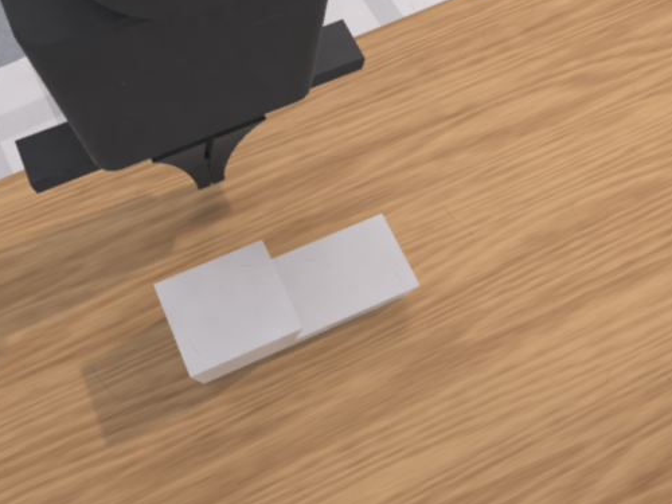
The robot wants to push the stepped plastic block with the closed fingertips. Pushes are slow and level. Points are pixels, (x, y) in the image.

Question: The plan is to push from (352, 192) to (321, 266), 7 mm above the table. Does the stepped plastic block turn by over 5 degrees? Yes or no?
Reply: Yes

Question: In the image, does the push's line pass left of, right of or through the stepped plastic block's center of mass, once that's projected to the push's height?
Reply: Right of it

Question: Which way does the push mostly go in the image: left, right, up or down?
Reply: down
